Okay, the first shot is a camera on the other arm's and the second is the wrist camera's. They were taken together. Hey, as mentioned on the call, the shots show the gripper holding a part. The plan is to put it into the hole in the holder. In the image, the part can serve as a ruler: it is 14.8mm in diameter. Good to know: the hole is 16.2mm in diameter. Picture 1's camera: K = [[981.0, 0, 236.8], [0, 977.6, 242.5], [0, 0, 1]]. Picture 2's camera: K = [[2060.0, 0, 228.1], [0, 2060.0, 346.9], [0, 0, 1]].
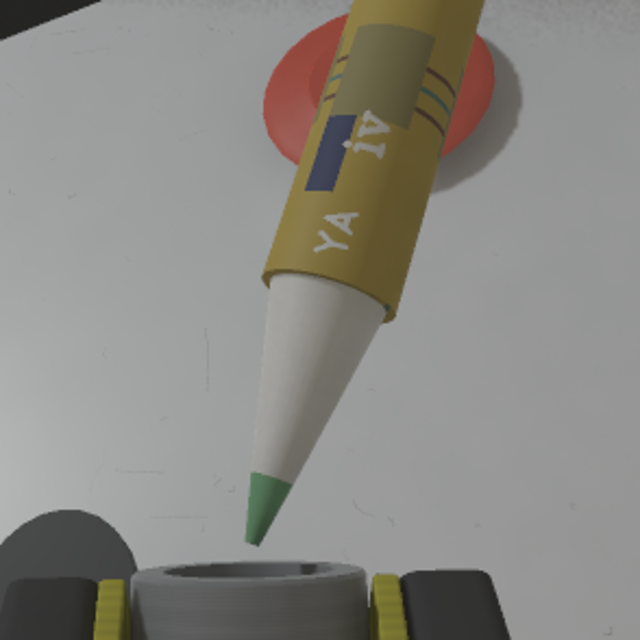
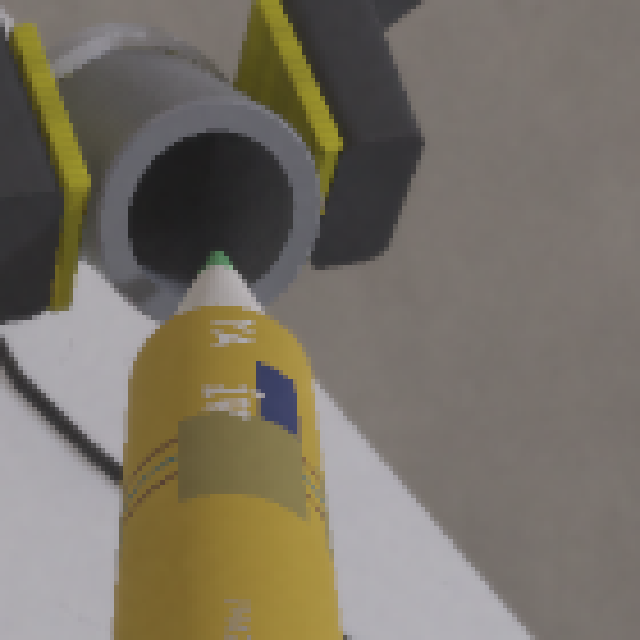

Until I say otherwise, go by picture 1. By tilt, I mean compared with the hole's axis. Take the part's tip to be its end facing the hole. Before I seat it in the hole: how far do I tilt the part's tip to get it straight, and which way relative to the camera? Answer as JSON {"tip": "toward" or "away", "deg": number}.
{"tip": "away", "deg": 5}
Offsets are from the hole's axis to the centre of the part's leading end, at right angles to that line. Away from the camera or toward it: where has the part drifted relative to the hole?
Away from it
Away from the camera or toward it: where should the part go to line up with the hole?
Toward it
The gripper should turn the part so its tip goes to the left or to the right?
So the tip goes to the right.
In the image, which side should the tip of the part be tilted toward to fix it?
Right
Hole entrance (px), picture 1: (248, 569)
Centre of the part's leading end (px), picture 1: (251, 544)
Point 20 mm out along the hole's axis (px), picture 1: (244, 358)
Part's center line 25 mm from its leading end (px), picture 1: (323, 310)
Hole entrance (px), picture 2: (211, 216)
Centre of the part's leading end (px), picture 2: (217, 259)
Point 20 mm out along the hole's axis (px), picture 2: (291, 280)
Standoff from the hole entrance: 2.1 mm
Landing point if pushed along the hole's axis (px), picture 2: (210, 252)
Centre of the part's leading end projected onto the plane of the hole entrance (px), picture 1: (252, 566)
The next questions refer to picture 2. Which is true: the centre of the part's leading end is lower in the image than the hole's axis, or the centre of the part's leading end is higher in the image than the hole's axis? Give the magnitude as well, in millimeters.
3.4 mm lower
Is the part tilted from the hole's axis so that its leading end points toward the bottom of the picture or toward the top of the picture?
Up
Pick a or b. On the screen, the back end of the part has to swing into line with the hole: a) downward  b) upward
b
